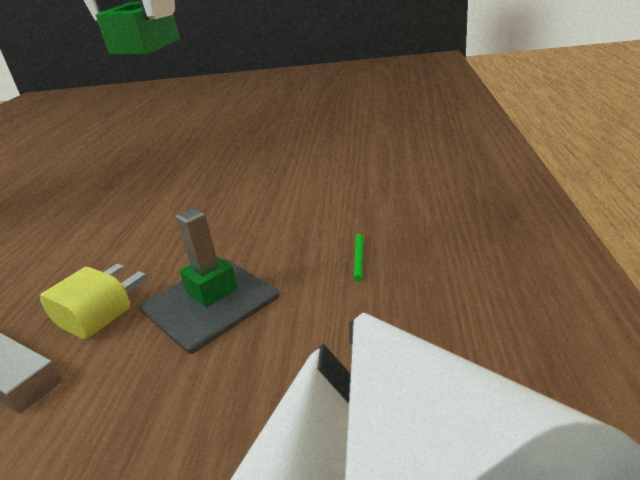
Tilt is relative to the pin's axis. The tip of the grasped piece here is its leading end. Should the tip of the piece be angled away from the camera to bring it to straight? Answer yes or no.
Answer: no
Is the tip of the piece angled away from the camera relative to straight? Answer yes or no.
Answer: yes
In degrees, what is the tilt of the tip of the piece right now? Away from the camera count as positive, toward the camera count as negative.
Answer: +4°
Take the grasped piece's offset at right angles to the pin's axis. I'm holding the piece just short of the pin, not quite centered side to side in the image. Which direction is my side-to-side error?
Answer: Rightward.
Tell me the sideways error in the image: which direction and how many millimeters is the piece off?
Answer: Right, 1.6 mm
